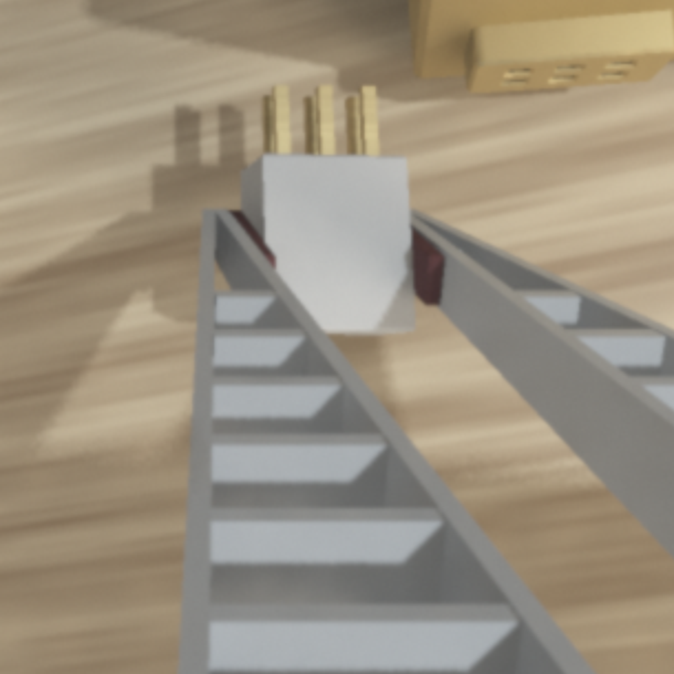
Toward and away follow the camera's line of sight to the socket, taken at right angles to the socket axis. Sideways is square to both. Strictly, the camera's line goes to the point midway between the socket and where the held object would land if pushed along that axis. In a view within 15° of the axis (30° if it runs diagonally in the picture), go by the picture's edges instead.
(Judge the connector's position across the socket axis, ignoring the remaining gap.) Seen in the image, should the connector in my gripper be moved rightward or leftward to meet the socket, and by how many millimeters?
Rightward, 26.9 mm
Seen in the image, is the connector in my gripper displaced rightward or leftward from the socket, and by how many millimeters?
Leftward, 26.9 mm
